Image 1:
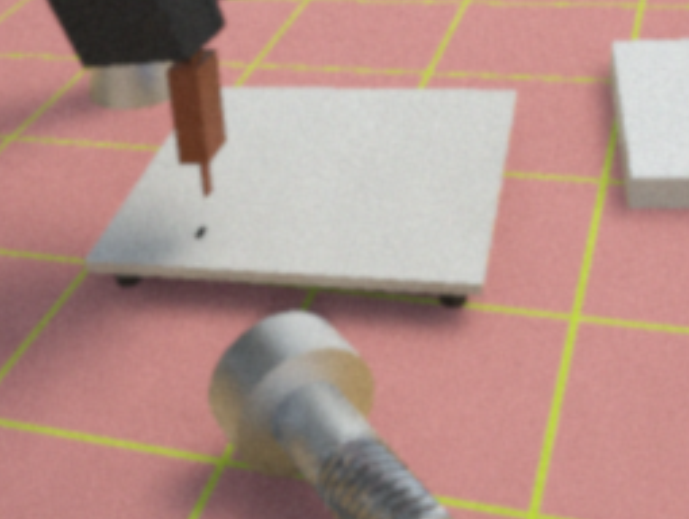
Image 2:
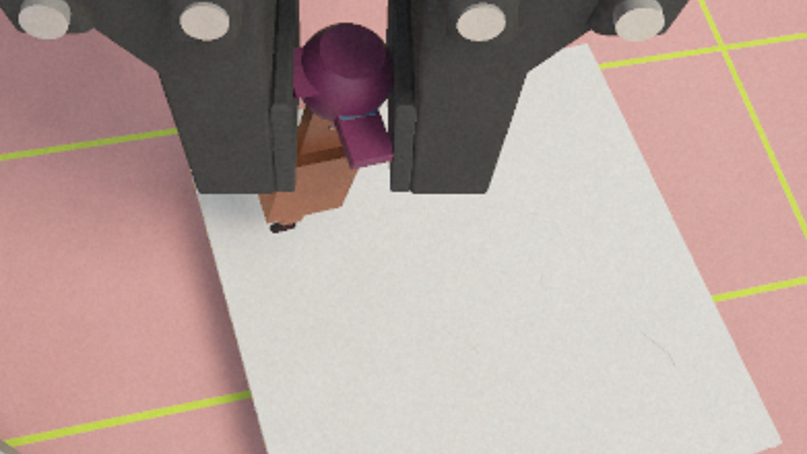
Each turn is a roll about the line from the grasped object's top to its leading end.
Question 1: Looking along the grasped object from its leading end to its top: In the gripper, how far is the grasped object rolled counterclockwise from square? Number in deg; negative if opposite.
-18
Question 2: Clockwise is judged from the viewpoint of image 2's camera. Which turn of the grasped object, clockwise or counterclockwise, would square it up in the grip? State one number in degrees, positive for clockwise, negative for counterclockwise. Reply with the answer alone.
18
